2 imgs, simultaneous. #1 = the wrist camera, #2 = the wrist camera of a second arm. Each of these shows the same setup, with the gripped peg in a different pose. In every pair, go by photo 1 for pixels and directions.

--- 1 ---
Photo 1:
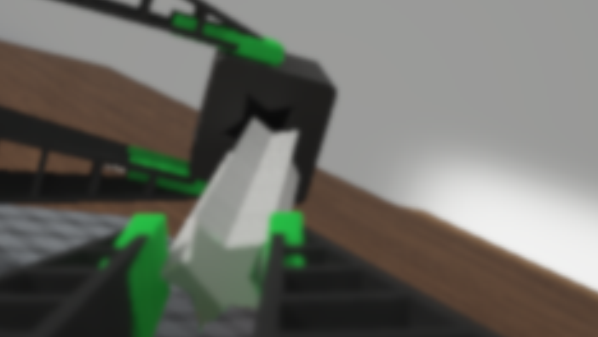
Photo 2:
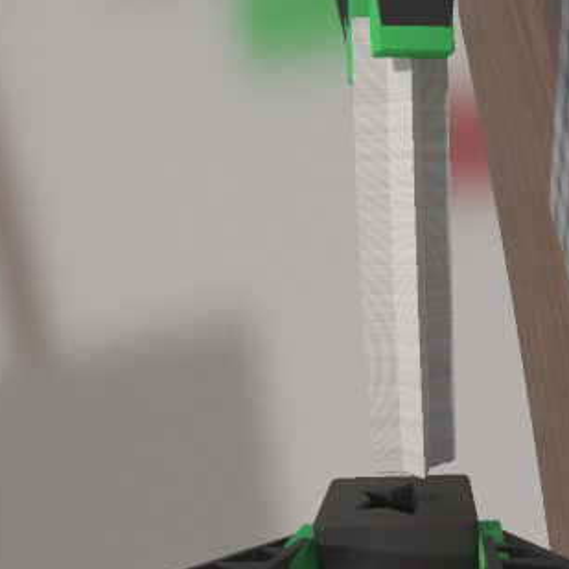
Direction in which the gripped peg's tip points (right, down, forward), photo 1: [0.03, -0.18, 0.98]

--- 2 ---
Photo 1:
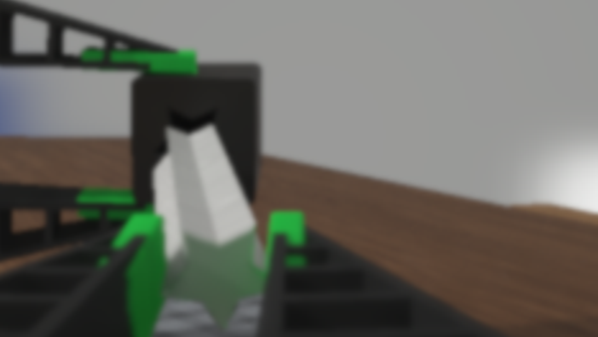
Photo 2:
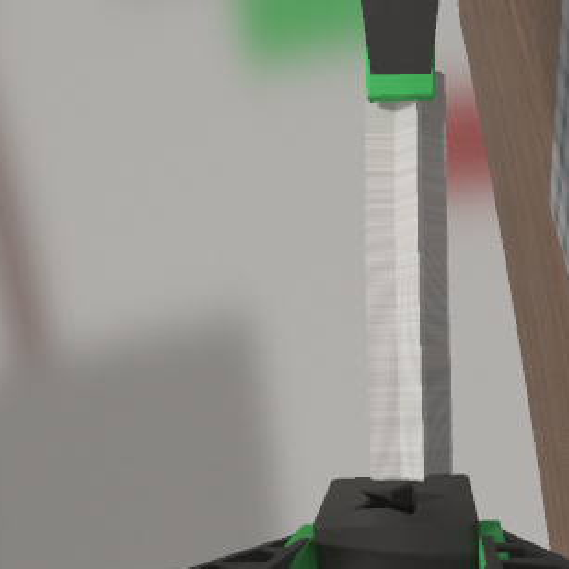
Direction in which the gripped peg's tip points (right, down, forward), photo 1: [-0.18, -0.17, 0.97]
